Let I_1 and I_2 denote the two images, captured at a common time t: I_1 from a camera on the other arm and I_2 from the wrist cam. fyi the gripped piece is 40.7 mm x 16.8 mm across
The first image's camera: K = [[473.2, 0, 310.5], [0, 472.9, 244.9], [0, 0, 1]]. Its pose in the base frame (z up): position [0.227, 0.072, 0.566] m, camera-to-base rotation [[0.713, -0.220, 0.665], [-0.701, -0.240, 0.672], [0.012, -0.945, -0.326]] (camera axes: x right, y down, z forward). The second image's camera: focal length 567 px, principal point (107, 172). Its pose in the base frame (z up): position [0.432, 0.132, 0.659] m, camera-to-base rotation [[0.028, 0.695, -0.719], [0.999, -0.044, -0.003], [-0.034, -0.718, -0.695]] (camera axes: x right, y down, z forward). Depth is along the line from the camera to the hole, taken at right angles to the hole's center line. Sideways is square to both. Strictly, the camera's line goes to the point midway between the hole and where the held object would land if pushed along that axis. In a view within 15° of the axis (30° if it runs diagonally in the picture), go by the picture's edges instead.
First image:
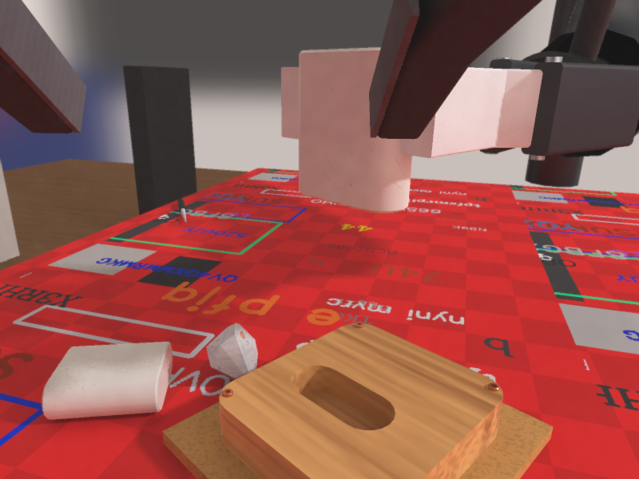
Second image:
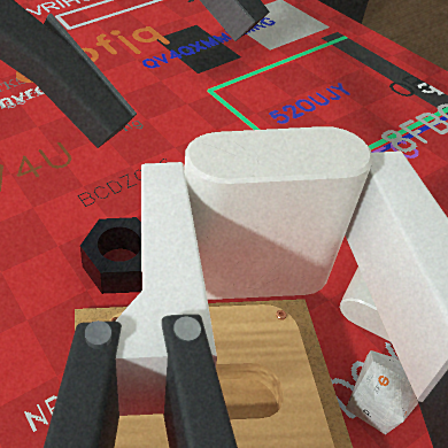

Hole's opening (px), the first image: (340, 394)
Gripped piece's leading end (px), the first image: (350, 199)
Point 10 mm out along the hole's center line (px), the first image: (341, 371)
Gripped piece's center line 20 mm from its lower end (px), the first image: (352, 135)
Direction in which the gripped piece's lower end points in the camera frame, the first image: [-0.01, 0.94, 0.34]
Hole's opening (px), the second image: (222, 391)
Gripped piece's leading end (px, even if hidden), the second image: (251, 272)
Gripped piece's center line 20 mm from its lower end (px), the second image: (262, 224)
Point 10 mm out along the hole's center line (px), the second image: (225, 378)
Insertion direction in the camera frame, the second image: [0.03, 0.72, 0.70]
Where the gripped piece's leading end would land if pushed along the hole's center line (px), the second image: (222, 393)
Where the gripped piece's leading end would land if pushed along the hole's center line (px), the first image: (342, 393)

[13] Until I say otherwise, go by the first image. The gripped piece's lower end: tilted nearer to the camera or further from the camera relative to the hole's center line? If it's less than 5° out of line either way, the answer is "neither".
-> neither

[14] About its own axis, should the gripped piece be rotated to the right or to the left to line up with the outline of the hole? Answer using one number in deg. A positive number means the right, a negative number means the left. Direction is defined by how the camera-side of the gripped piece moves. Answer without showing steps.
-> 0

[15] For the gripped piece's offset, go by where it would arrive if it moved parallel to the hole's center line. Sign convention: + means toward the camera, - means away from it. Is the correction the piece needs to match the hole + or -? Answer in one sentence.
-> The correction is +.

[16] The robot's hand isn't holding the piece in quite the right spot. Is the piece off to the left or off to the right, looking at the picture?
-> It's off to the right.

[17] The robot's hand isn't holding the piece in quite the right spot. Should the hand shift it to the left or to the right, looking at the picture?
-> It should shift it to the left.

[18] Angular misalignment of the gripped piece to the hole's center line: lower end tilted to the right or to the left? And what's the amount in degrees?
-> 0°
